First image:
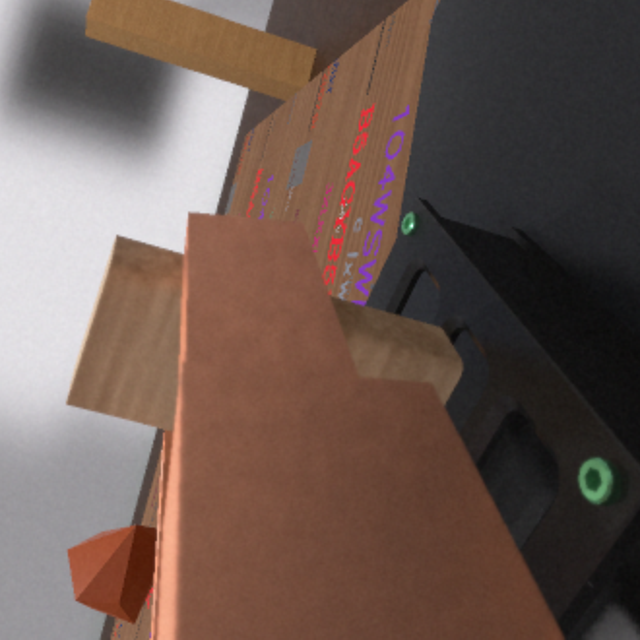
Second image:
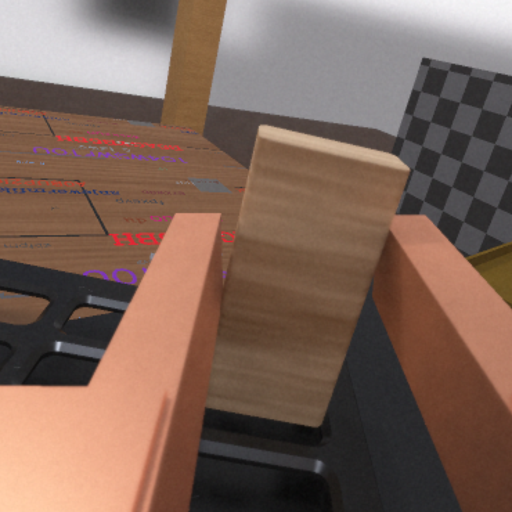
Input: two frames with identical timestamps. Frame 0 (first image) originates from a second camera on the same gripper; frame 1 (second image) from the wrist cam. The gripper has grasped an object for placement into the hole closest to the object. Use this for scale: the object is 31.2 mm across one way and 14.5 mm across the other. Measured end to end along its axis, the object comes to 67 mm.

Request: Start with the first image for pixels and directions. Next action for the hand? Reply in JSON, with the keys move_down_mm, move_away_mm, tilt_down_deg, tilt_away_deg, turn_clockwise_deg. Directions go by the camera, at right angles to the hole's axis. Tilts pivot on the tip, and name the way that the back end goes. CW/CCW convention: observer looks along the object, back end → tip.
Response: {"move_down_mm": 0.1, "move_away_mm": -0.2, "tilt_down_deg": 0, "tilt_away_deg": 0, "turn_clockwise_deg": 0}
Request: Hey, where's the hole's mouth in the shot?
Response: [430, 411]
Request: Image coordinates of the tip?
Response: [417, 406]
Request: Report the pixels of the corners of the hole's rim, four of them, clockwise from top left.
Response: [452, 318], [487, 370], [408, 507], [384, 444]
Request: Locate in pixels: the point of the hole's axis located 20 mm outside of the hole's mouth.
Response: [337, 385]
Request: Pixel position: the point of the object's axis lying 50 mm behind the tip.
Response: [177, 342]
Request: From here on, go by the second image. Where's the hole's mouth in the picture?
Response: [258, 405]
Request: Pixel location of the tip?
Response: [261, 396]
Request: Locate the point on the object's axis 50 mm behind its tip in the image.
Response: [311, 220]
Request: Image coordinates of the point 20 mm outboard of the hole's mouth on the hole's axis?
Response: [276, 342]
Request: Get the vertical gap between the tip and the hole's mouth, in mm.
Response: 3 mm
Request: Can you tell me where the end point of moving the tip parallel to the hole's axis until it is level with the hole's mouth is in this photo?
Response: [258, 405]
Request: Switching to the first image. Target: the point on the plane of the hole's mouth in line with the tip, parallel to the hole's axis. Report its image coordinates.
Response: [430, 410]
